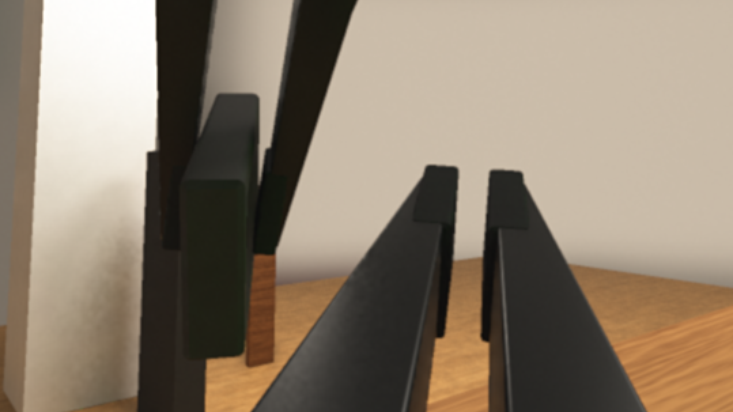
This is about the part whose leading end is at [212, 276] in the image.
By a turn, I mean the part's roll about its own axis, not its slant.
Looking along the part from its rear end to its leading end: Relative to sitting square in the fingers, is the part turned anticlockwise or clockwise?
Clockwise
